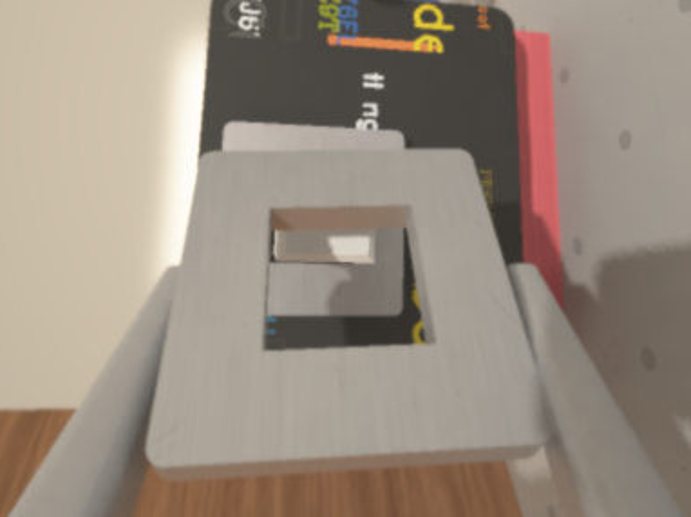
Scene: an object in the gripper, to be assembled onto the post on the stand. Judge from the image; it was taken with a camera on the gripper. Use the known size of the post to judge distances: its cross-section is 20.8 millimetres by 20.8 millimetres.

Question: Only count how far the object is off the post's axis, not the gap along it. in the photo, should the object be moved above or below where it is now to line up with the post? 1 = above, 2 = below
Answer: 1

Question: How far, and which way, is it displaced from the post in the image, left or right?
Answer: 0.7 mm right

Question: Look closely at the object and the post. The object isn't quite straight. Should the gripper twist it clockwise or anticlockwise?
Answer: clockwise

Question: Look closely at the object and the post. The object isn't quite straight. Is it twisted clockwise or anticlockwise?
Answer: anticlockwise

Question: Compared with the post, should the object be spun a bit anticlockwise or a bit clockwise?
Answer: clockwise

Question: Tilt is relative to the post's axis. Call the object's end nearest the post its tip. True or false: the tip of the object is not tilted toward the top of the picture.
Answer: True
